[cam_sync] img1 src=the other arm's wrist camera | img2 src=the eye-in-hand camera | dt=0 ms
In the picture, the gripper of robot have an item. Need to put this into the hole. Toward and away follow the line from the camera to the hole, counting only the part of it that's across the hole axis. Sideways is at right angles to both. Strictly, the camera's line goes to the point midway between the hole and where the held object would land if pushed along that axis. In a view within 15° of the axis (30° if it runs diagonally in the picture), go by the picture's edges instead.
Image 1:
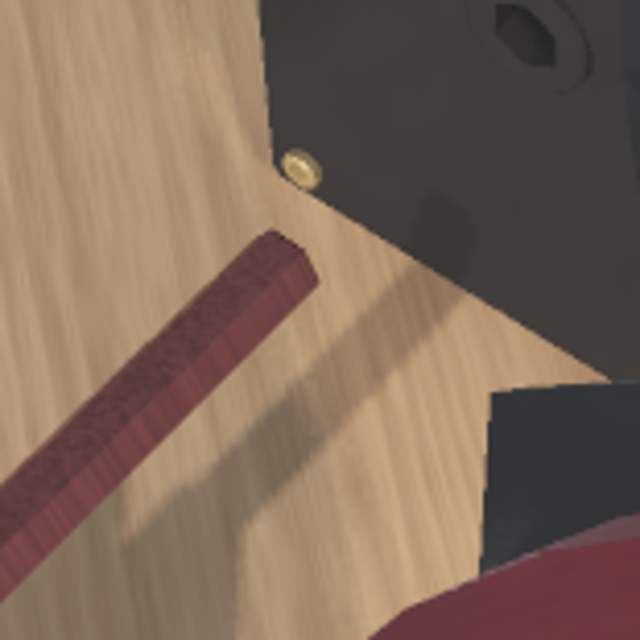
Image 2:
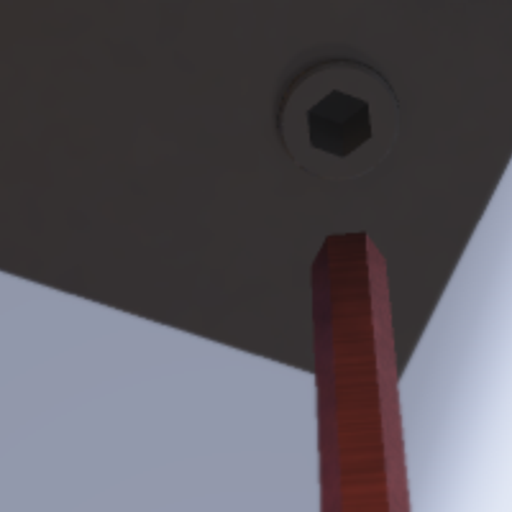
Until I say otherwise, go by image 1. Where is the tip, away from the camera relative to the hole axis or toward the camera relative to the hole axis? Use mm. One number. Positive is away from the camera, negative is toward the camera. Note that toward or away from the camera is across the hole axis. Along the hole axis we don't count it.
0.8
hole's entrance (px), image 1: (524, 35)
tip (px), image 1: (290, 258)
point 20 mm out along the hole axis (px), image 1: (376, 181)
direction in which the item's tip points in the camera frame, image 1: [0.57, -0.63, 0.52]
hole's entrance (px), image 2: (339, 124)
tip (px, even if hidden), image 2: (347, 261)
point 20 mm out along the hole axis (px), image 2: (345, 217)
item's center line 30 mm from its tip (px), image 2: (361, 452)
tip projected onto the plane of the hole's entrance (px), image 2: (337, 116)
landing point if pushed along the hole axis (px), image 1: (517, 35)
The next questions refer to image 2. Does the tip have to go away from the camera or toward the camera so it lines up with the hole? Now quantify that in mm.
away, 0.9 mm
